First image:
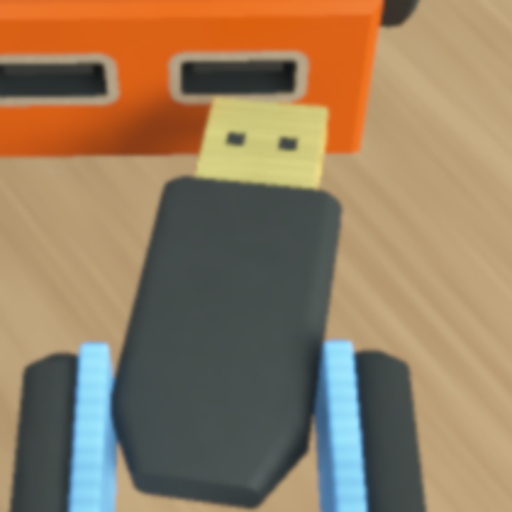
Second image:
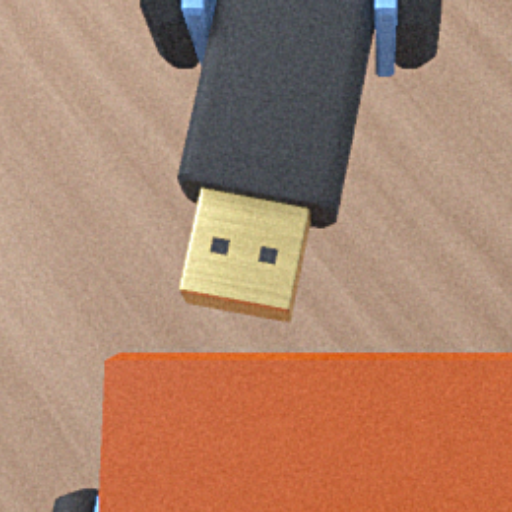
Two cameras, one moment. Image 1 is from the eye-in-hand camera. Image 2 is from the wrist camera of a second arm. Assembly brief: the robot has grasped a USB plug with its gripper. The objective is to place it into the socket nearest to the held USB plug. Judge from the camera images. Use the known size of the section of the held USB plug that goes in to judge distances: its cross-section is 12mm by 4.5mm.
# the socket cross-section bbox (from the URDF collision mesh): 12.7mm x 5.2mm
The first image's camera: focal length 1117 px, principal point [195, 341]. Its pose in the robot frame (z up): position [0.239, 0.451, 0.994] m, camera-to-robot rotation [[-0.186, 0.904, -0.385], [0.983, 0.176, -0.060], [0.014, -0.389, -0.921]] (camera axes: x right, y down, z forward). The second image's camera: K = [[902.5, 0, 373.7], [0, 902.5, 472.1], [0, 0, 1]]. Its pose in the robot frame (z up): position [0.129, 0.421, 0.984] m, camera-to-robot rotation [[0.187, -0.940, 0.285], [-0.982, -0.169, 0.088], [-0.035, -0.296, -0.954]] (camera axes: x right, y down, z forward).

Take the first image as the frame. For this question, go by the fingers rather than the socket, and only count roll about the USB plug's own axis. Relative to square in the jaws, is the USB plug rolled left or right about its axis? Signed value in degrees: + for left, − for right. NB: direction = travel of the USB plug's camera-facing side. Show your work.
Across its leading end, its midline runs from [213, 110] to [327, 121]
Square in the fingers, that would run from [213, 109] to [327, 122]
So it's rolled about 2° left
So: 2

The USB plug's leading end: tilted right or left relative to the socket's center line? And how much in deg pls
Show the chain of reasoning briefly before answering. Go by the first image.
Leading end at [270, 115]
30 mm back along its center line: [222, 357]
If it were straight, that would be at [281, 361]
The difference has a component of 59.1 px left
At about 11.05 px/mm, that's 59.1 / 11.05 = 5.3 mm
Its back end leans asin(5.3 / 30) = 10° that way, so its leading end points right
So: right, 10°

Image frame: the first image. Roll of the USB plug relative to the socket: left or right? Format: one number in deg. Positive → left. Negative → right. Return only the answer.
3

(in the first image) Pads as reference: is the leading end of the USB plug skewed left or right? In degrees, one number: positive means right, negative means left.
10

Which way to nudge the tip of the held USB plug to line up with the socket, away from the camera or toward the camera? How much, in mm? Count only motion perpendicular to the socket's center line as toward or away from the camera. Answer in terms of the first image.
away, 1.3 mm
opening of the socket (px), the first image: [238, 77]
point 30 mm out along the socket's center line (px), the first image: [244, 306]
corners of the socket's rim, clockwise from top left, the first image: [179, 60], [297, 59], [295, 93], [181, 95]
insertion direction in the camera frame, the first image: [0.00, -0.85, 0.53]
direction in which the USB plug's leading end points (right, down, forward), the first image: [0.18, -0.83, 0.52]
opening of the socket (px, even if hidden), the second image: [265, 374]
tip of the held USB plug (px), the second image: [235, 307]
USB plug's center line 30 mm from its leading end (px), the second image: [288, 57]
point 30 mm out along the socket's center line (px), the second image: [269, 118]
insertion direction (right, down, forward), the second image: [0.00, 0.99, -0.14]
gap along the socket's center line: 7.1 mm
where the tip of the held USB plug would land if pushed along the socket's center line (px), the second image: [234, 370]
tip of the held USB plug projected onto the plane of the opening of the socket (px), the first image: [267, 67]

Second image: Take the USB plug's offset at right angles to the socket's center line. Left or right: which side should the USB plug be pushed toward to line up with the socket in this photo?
right
